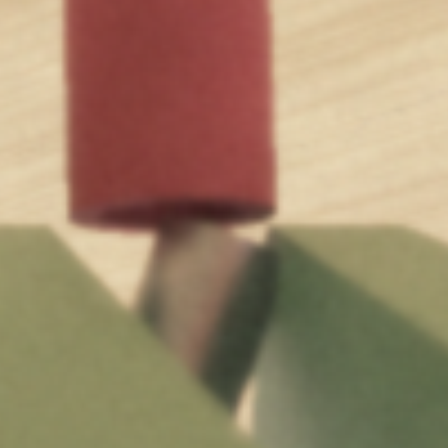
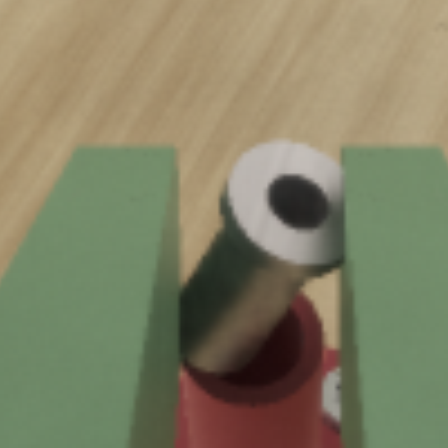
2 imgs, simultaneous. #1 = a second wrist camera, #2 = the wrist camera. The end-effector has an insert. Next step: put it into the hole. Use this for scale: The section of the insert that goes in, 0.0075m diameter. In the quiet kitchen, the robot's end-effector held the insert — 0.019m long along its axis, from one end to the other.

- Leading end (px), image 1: (225, 242)
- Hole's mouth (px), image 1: (172, 216)
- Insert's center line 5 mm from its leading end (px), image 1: (195, 327)
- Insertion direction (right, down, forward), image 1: [0.00, -0.99, 0.16]
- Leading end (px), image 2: (213, 329)
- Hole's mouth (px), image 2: (251, 338)
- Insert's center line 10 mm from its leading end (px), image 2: (256, 265)
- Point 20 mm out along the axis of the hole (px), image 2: (246, 208)
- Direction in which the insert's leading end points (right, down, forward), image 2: [-0.34, 0.56, 0.75]
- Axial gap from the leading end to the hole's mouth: 1.4 mm
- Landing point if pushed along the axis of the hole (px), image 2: (214, 338)
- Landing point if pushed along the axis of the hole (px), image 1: (224, 216)
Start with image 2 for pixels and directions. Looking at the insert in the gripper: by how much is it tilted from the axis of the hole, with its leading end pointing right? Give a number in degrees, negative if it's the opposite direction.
-20
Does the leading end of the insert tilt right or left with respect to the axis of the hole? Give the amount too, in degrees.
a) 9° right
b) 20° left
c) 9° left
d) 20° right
b
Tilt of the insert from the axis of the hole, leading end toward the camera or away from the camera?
Toward
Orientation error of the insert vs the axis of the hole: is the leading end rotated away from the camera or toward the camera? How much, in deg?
2° toward
